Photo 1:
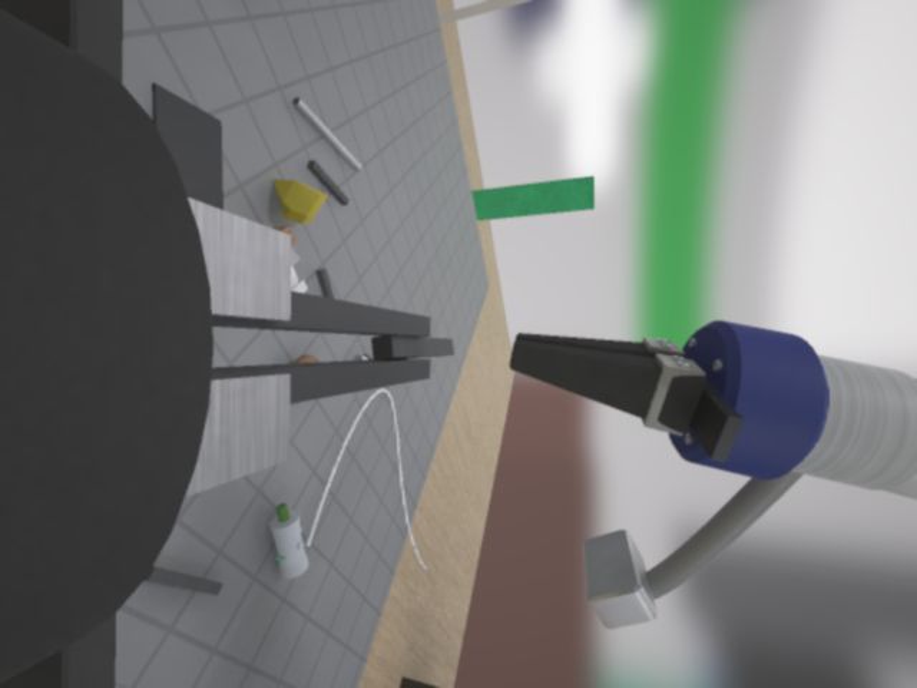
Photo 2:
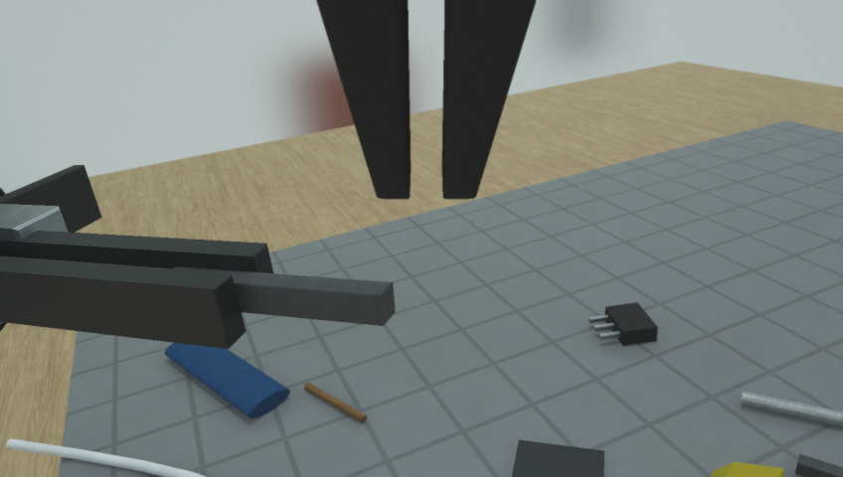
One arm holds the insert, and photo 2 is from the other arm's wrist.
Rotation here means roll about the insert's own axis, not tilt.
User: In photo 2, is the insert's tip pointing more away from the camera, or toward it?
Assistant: toward
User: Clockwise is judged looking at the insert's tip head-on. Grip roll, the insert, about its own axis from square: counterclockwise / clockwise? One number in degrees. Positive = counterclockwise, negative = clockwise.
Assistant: -7
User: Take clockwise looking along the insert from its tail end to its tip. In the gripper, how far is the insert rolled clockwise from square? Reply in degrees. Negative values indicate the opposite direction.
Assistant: -7
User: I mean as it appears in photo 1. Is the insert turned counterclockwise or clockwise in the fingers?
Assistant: counterclockwise
